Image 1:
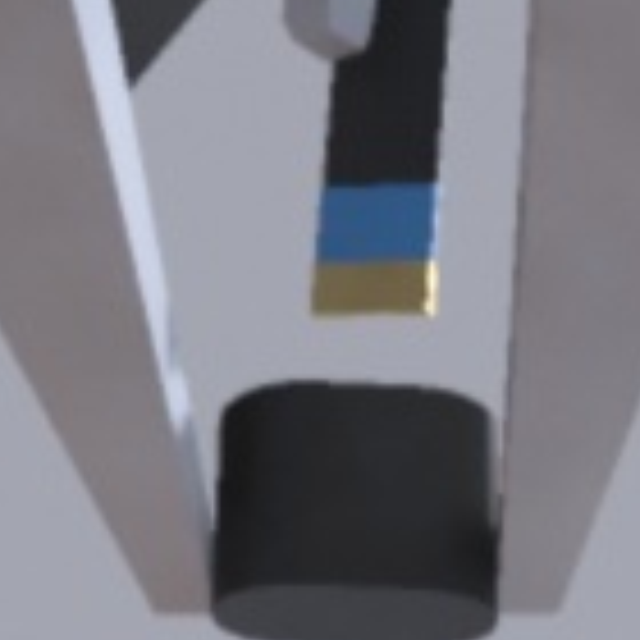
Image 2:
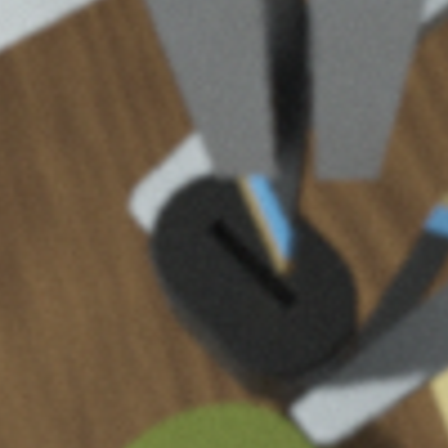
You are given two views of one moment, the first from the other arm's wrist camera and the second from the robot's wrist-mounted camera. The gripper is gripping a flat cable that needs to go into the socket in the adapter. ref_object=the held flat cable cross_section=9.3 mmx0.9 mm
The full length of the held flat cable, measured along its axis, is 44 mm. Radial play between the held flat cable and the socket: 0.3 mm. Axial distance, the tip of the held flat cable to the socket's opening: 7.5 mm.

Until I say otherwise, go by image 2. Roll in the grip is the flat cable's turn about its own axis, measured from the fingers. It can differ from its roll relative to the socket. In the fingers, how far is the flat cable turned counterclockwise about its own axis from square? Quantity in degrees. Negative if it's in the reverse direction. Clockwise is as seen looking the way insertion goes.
+25
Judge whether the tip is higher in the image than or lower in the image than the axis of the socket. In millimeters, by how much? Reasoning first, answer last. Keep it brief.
Tip at (266, 227), socket at (254, 263)
Gap along the axis ≈ 7.5 mm
Pushed straight in, it lands at (269, 247)
Its miss has a component of 15.9 px up in the image
Scale that way ≈ 10.97 px/mm
Offset = 15.9 / 10.97 = 1.4 mm
=> 1.4 mm higher
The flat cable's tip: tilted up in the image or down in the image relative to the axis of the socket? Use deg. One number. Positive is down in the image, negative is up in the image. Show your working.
Tip at (266, 227)
30 mm back along its center line: (282, 73)
If it were straight, that would be at (248, 130)
The difference has a component of 58.8 px up in the image
At about 13.24 px/mm, that's 58.8 / 13.24 = 4.4 mm
Its rear end leans asin(4.4 / 30) = 8° that way, so its tip points down in the image
=> +8
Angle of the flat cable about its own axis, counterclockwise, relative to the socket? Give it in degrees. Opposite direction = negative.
-21
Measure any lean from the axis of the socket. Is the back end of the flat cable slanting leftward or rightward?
It slants rightward.
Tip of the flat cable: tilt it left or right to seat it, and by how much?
Right by 5°
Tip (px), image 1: (370, 314)
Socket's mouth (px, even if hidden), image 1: (365, 416)
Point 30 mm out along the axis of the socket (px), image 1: (371, 72)
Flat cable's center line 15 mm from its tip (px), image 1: (385, 126)
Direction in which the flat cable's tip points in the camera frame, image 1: [-0.08, 0.98, -0.17]
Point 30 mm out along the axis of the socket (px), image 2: (235, 176)
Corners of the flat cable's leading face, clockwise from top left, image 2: (240, 183), (249, 179), (292, 273), (282, 276)
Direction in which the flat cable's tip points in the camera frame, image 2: [-0.08, 0.40, 0.92]
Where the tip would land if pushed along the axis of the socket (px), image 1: (368, 405)
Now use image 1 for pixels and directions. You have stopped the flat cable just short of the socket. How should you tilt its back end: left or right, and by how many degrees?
Left, 3°
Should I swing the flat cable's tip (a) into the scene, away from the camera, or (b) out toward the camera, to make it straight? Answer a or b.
b
